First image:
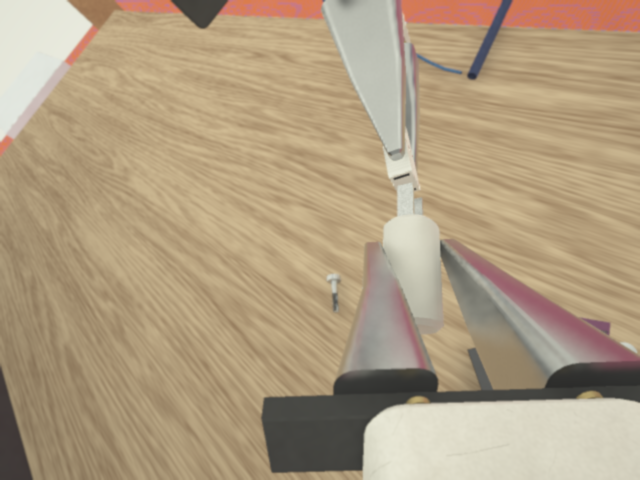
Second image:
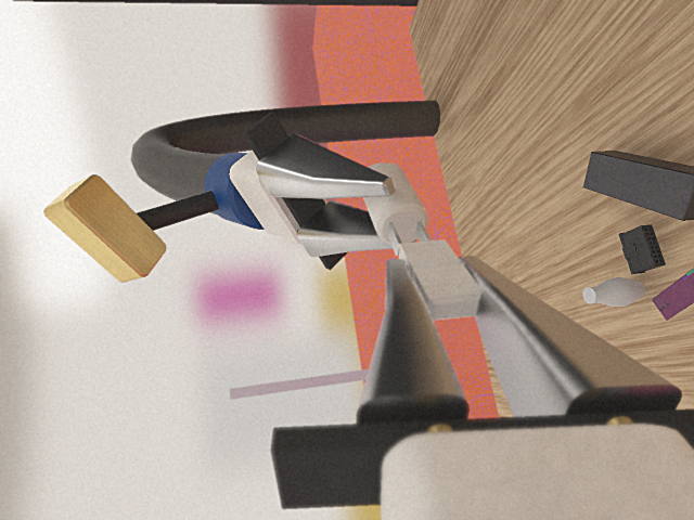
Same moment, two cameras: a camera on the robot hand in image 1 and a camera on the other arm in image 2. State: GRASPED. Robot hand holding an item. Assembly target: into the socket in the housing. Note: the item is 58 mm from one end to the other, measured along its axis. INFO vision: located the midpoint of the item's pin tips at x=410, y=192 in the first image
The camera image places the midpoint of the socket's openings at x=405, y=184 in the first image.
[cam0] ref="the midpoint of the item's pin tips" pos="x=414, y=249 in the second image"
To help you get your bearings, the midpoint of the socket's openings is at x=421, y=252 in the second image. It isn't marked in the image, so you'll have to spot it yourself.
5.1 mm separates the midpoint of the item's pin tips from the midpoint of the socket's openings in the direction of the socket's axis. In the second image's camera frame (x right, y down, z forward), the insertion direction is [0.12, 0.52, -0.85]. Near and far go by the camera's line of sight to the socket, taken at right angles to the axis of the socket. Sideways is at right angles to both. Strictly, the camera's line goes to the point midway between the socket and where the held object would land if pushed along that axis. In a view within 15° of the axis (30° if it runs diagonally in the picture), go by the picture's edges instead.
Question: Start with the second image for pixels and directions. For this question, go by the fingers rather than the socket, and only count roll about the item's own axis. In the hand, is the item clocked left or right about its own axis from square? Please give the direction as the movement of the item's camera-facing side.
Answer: Right
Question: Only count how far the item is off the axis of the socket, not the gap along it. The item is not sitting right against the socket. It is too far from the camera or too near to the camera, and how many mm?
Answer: Too far from the camera, by 0.9 mm.
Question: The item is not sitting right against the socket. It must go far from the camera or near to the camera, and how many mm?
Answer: Near to the camera, by 0.9 mm.
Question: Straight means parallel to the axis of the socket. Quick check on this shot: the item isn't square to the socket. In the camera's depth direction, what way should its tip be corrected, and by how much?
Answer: Toward the camera, 9°
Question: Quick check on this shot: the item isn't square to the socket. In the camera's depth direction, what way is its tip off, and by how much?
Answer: Away from the camera, 9°
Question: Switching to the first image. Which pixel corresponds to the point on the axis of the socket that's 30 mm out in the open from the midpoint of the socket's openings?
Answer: x=418, y=247
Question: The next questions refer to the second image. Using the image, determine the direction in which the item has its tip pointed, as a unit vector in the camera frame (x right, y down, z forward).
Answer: [0.16, 0.64, -0.75]
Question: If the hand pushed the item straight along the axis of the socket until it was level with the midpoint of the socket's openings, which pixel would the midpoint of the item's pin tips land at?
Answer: x=418, y=255
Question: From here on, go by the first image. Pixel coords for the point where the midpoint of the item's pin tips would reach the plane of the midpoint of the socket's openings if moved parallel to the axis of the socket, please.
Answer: x=408, y=181
